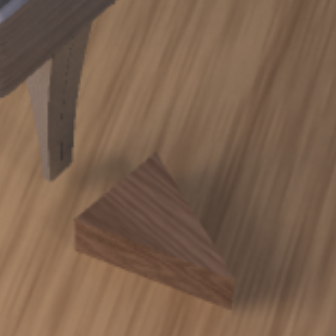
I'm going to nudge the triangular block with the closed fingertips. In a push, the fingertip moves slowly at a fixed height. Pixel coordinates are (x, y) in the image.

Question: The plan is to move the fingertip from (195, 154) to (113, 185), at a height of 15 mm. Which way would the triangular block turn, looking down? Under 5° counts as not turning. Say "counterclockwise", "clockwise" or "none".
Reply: counterclockwise
